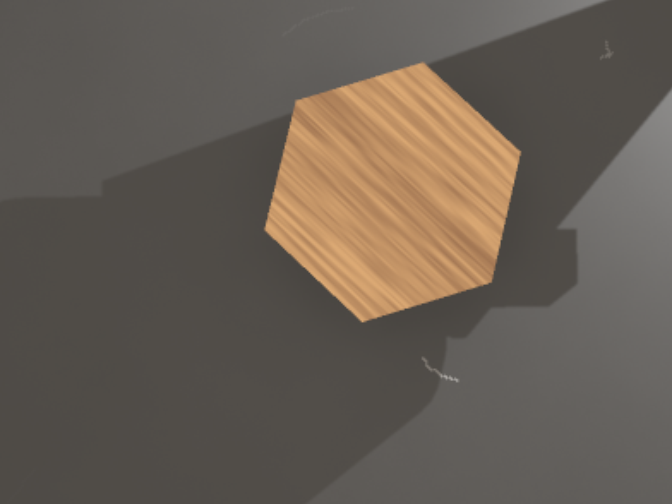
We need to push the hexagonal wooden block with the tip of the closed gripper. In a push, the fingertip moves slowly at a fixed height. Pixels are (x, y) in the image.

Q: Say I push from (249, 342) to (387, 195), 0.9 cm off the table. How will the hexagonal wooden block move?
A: It slides along with almost no turn.
